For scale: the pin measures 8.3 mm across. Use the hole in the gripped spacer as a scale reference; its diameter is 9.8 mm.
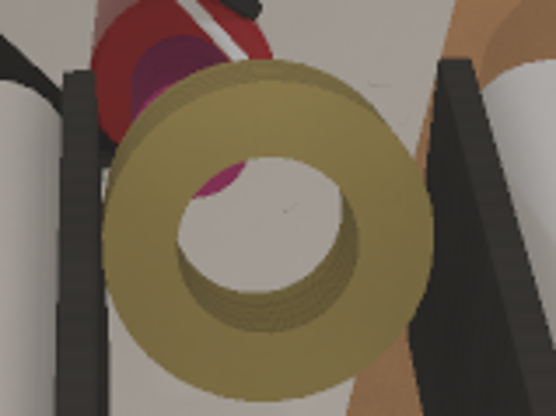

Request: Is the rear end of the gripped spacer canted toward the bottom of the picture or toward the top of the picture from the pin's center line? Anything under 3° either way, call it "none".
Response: none
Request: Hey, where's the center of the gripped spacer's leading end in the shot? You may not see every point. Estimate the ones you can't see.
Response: [257, 212]
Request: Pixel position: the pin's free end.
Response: [191, 139]
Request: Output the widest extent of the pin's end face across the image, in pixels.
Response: 121 px
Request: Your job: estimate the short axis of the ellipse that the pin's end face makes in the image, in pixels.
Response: 118 px
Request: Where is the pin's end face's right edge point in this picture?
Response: [252, 139]
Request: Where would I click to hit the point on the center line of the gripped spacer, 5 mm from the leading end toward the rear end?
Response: [264, 234]
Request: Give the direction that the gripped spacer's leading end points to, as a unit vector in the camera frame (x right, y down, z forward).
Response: [0.00, -0.33, 0.94]
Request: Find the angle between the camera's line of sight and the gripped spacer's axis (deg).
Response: 15°
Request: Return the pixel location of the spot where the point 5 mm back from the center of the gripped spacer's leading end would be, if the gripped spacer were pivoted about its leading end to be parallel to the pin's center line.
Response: [263, 234]
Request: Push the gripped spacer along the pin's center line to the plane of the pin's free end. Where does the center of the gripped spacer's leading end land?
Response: [236, 140]
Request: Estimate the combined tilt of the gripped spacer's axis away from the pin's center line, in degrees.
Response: 0°
